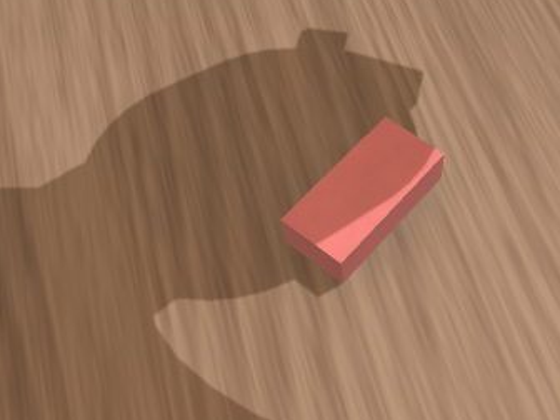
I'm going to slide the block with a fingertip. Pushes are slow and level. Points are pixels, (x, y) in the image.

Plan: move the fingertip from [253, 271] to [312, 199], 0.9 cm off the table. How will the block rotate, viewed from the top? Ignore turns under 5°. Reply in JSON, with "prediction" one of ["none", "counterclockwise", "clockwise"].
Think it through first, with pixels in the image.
In the image, it goes mostly up.
The center of mass is at [364, 197].
The push's line passes left of the center of mass.
Pushing up, left of the center of mass, turns it clockwise.
Answer: {"prediction": "clockwise"}
